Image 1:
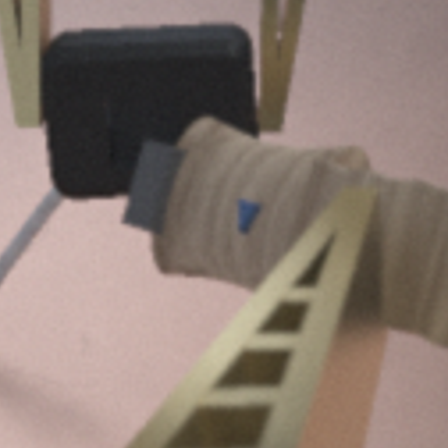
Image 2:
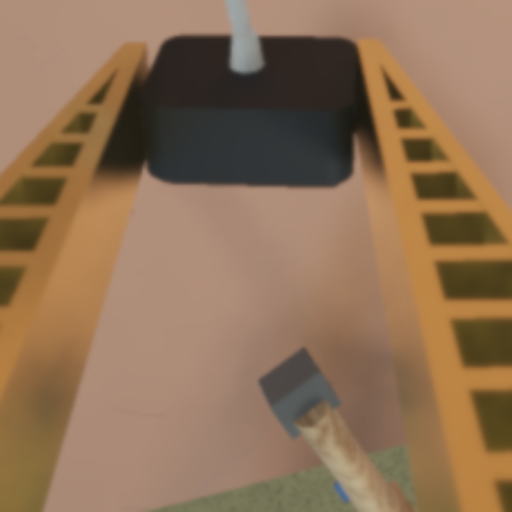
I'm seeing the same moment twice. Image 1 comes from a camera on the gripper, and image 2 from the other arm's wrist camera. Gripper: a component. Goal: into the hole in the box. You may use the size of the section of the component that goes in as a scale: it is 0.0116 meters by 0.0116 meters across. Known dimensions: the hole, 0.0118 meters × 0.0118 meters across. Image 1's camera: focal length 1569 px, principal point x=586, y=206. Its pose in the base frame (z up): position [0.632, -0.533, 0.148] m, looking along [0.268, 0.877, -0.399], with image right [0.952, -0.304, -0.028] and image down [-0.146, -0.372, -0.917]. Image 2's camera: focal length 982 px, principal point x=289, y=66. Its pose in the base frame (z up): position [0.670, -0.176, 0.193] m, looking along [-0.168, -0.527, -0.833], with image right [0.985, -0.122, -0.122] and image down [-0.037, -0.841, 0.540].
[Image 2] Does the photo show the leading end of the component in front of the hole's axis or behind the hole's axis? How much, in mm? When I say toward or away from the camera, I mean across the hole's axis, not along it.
5.6 mm in front
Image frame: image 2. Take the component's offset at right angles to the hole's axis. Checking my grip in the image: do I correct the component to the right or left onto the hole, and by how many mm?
Left, 5.1 mm
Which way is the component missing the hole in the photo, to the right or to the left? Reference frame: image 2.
It's missing it to the right.
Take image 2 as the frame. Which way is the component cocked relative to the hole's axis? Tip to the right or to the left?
Left
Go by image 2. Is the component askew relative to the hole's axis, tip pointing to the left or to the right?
Left
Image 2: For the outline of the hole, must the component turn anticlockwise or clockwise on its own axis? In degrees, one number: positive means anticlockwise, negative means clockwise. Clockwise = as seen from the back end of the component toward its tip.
24
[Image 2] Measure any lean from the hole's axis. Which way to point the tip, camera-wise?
Toward the camera.
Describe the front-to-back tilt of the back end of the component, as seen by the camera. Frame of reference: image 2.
Leaning toward the camera
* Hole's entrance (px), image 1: x=145, y=134
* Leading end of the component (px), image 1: x=168, y=191
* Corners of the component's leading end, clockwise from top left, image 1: x=144, y=141, x=214, y=162, x=192, y=239, x=121, y=221
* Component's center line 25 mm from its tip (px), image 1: x=265, y=217
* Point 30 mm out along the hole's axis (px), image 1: x=135, y=186
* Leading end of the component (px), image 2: x=287, y=376
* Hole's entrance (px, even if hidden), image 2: x=250, y=144
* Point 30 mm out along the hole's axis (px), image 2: x=256, y=278
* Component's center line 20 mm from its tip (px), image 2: x=338, y=448
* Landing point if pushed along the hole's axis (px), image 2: x=280, y=161
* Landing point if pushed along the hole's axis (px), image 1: x=179, y=103
